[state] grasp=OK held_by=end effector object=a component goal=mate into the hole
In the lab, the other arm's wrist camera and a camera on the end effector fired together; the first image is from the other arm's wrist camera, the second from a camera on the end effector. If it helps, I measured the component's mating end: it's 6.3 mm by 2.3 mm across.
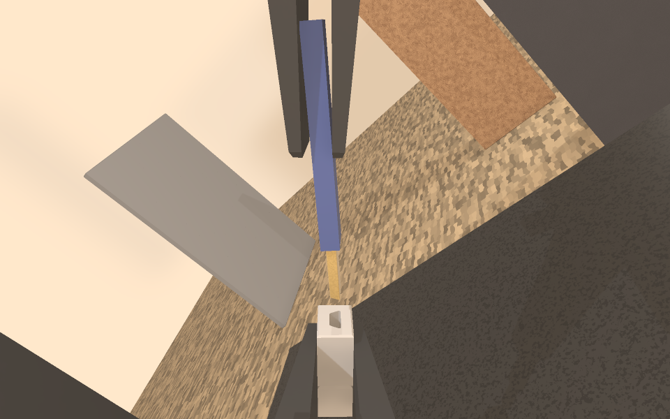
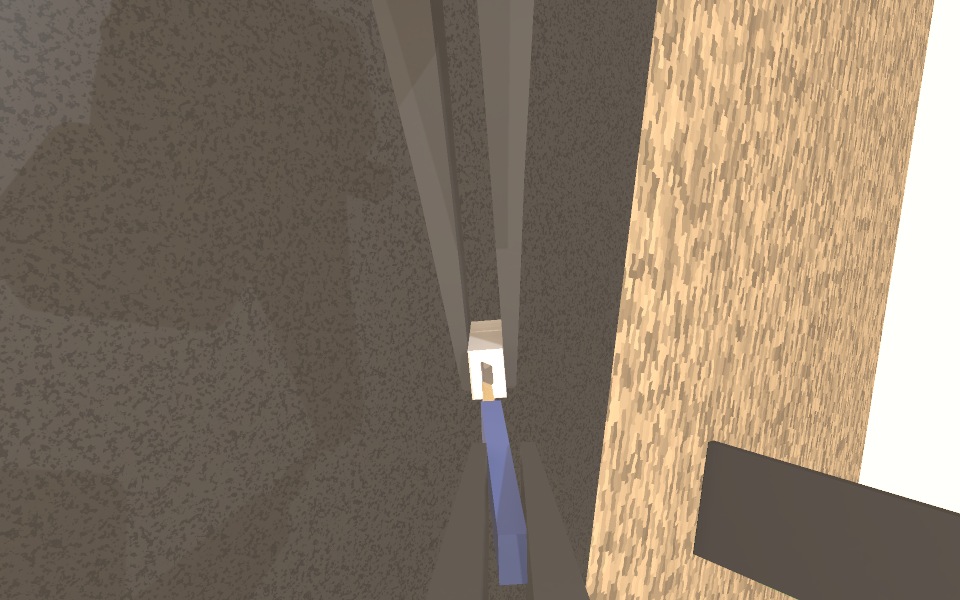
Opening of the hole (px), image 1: [335, 319]
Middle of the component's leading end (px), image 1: [335, 292]
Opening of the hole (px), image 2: [487, 375]
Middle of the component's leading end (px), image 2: [487, 394]
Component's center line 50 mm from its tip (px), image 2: [508, 527]
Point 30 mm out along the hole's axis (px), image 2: [485, 435]
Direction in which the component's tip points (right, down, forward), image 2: [-0.05, -0.26, 0.96]
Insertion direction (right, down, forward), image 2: [0.02, -0.27, 0.96]
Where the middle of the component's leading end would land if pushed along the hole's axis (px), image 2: [487, 384]
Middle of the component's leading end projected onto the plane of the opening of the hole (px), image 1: [335, 313]
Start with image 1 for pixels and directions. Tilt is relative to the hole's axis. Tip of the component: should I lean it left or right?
Left.
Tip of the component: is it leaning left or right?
Right.
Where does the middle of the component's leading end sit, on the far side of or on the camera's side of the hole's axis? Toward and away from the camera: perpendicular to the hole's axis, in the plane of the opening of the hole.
Far side
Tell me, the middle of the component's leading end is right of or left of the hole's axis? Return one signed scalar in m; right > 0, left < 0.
+0.0001
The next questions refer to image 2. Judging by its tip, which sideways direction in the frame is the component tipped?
Left
